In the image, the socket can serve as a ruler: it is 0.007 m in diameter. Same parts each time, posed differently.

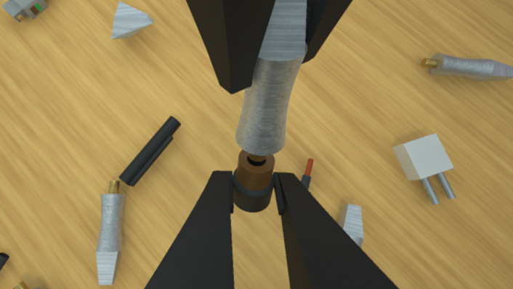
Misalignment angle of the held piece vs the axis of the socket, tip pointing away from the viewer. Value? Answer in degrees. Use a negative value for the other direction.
0
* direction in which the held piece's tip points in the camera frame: [0.01, 0.74, 0.67]

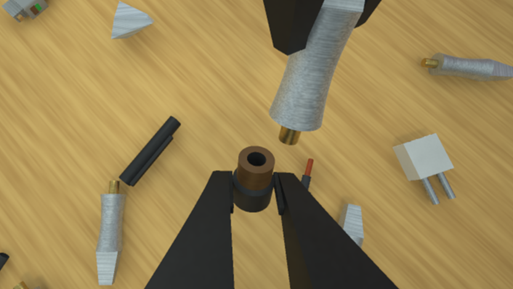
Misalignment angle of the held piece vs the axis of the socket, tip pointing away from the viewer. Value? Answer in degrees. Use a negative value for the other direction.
-12
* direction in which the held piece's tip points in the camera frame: [-0.11, 0.85, 0.52]

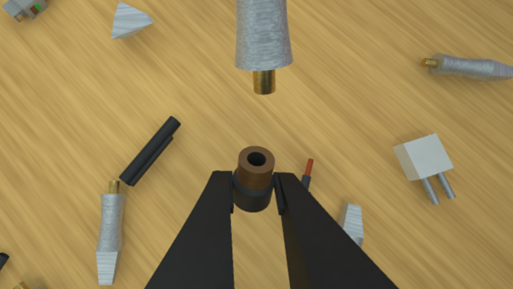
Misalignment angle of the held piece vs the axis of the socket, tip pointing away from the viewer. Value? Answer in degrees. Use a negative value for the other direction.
-15
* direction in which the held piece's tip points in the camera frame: [0.13, 0.90, 0.42]

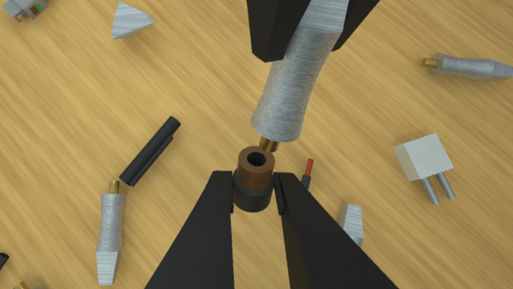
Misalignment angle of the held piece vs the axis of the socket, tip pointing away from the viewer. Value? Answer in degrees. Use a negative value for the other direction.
-8
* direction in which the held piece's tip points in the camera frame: [-0.14, 0.80, 0.58]

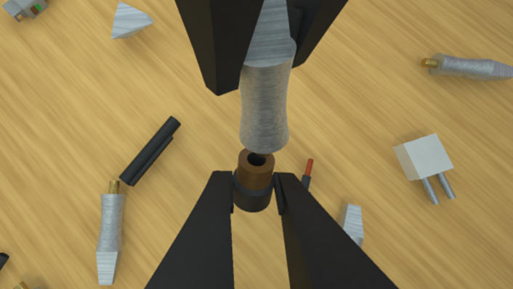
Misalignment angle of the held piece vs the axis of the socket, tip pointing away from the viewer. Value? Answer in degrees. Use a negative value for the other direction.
6
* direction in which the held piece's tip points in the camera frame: [0.14, 0.68, 0.72]

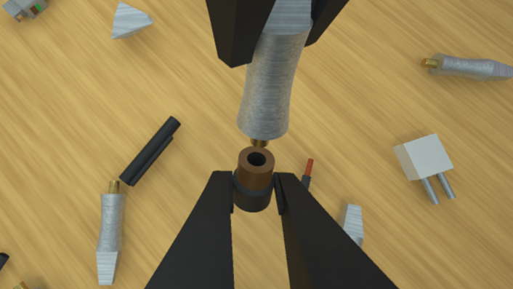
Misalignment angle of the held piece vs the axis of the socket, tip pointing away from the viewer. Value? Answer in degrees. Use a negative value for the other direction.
0
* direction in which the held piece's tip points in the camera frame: [0.01, 0.74, 0.67]

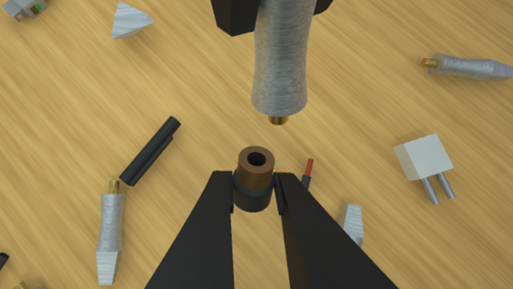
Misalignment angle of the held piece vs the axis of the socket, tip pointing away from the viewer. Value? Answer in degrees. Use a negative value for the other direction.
5
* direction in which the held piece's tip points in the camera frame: [0.14, 0.70, 0.70]

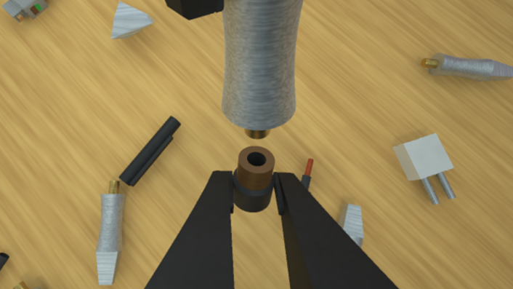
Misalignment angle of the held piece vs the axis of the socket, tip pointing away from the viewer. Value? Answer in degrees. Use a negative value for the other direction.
5
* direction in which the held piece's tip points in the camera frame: [0.10, 0.70, 0.71]
